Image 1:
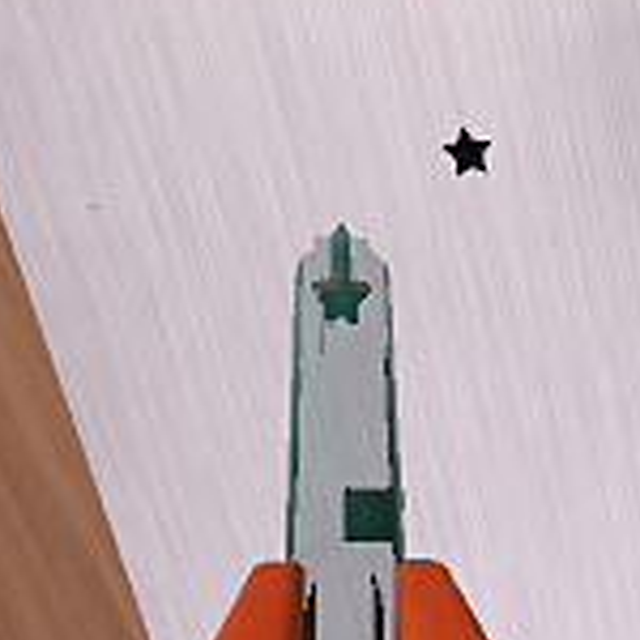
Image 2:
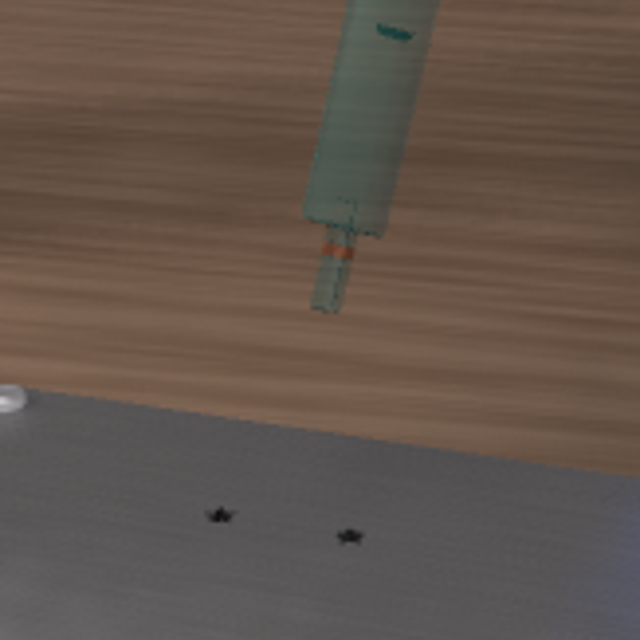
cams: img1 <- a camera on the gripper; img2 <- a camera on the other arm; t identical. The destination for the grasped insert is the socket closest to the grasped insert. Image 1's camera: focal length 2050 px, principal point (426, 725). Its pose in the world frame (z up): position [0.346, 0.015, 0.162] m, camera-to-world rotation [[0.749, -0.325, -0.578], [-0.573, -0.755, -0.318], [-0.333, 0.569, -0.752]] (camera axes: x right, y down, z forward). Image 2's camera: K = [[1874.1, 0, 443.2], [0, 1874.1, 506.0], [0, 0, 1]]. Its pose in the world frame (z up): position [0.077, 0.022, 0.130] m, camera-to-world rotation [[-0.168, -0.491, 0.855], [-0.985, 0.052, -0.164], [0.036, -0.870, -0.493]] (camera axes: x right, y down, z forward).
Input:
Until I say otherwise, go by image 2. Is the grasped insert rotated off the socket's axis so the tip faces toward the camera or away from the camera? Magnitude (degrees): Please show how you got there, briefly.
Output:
If it were straight, the grasped insert would be seen about 66° from end-on
It's seen about 84° from end-on
Its back end leans 84 - 66 = 18° away from the camera, so its tip points toward the camera
=> 18° toward
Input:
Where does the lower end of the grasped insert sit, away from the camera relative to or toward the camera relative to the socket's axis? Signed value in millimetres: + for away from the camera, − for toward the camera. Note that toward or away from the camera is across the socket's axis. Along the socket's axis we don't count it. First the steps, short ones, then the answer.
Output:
Image 2: tip at (323, 310), socket at (350, 536)
Image 1: tip at (340, 247), socket at (468, 153)
Let g be the gap along the axis, d the offset away from image 2's camera, and s the offset to the right in image 2
s ≈ -3.3 mm
In image 2 it looks 25.8 mm out along the axis: 0.86 g + 0.51 d = 25.8
In image 1 it looks 10.1 mm out along the axis: 0.47 g - 0.82 d + 0.32 s = 10.1
Solving: g = 28.4 mm, d = 2.7 mm
=> 2.7
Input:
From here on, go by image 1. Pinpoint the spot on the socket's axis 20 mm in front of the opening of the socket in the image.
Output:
(377, 254)
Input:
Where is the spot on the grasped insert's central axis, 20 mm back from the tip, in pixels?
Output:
(342, 400)
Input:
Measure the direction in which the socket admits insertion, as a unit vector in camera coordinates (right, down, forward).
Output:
[0.33, -0.57, 0.75]
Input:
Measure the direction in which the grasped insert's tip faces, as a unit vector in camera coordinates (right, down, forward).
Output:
[-0.04, -0.63, 0.78]
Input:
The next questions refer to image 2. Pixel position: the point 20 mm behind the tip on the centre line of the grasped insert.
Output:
(363, 136)
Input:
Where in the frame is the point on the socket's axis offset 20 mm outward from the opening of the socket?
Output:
(352, 386)
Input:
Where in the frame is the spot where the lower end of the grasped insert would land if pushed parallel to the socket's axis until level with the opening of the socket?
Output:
(322, 525)
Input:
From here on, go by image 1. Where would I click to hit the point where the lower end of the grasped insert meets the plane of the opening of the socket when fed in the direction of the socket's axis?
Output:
(475, 101)
